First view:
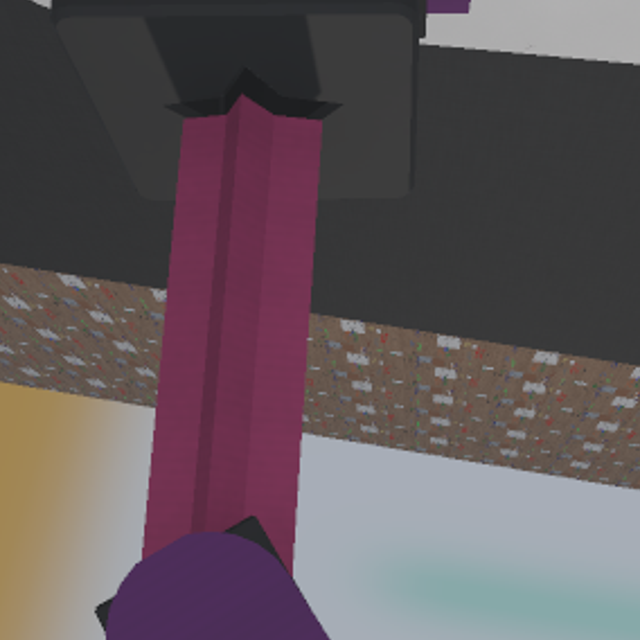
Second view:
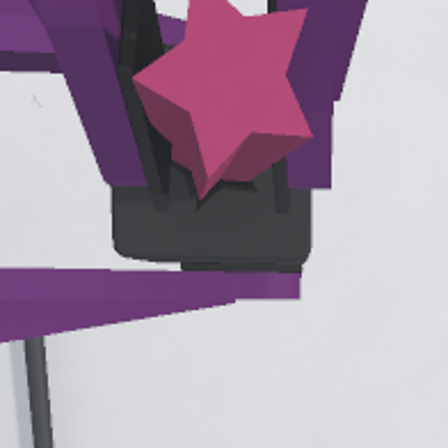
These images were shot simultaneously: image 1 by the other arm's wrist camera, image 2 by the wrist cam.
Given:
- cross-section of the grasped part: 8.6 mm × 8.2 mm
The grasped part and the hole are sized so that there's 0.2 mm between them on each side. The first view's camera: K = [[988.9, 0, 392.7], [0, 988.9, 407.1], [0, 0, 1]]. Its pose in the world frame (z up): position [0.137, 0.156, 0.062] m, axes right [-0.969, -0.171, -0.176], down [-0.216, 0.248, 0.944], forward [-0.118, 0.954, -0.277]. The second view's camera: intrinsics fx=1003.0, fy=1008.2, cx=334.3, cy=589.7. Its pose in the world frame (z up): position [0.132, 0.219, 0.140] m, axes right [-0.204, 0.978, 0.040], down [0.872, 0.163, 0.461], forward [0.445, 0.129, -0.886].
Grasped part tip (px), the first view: (257, 130)
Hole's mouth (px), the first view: (257, 121)
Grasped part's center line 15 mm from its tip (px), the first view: (238, 363)
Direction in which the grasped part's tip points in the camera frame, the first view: [0.05, -0.98, 0.19]
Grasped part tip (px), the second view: (210, 154)
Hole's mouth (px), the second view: (210, 155)
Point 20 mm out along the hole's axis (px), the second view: (190, 125)
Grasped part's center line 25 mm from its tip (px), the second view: (215, 134)
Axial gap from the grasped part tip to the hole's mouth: 0.7 mm
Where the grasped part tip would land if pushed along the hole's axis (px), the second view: (210, 155)
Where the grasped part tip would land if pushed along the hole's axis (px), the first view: (257, 121)
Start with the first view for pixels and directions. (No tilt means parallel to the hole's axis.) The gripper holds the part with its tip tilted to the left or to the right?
The tip is tilted to the right.
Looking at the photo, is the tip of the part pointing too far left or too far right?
It's pointing too far right.
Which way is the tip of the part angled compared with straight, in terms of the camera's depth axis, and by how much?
Toward the camera, 6°
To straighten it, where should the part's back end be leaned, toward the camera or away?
It should be leaned toward the camera.
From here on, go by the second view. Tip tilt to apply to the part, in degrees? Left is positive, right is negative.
-6°
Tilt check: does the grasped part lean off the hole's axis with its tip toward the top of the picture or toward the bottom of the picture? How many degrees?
3° up
